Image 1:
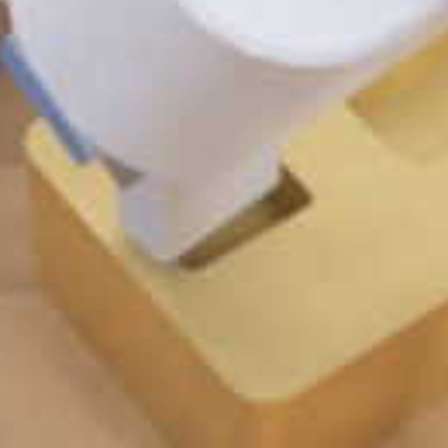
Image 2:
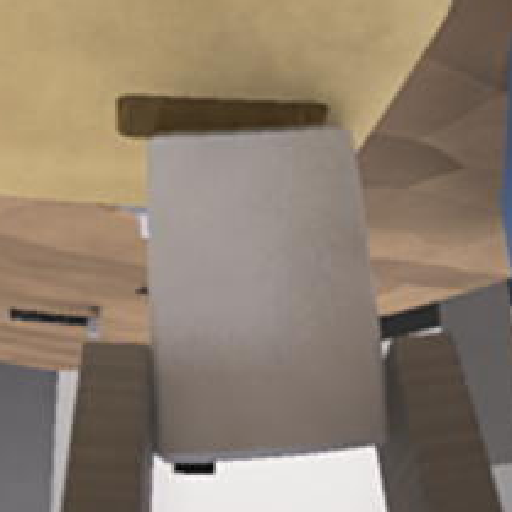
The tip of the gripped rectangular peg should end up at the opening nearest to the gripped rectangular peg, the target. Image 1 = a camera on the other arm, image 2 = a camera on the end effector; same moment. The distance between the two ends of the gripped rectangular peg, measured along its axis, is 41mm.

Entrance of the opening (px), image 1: (231, 212)
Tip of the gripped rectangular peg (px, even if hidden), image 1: (199, 203)
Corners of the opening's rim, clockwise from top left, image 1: (143, 223), (271, 151), (319, 200), (190, 275)
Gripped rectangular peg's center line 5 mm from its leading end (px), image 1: (199, 185)
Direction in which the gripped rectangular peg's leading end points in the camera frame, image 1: [0.02, 0.54, 0.84]
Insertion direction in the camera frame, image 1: [-0.03, 0.55, 0.83]
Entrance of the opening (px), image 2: (220, 121)
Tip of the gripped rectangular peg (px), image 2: (247, 144)
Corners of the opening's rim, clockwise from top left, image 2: (116, 92), (333, 102), (310, 144), (117, 137)
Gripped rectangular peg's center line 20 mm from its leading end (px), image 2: (259, 288)
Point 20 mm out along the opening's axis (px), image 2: (221, 270)
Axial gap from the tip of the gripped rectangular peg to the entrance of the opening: 1.4 mm
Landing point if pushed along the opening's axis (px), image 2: (247, 134)
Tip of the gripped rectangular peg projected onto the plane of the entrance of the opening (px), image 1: (198, 209)

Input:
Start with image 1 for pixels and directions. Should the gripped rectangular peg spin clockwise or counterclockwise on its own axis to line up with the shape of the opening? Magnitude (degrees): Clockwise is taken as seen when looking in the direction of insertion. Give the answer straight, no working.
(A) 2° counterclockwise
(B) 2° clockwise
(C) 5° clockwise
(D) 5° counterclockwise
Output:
C

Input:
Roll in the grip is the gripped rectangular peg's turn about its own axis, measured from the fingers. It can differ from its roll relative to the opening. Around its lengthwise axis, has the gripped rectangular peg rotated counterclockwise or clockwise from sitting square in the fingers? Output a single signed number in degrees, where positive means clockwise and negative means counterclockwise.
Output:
0

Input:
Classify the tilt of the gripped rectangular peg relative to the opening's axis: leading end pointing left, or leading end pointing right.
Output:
Right

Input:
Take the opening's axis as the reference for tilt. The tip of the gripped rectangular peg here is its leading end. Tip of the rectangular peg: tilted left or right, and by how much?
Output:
Right by 3°

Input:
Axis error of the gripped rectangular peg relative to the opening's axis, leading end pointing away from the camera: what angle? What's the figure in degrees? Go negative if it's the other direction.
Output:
1

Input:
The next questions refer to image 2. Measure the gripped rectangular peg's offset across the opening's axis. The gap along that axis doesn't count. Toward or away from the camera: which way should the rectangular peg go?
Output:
Toward the camera

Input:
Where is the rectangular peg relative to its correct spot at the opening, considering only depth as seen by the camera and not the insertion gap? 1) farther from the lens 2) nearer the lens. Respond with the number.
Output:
1

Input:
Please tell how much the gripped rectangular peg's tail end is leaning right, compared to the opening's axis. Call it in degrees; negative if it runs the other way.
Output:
3
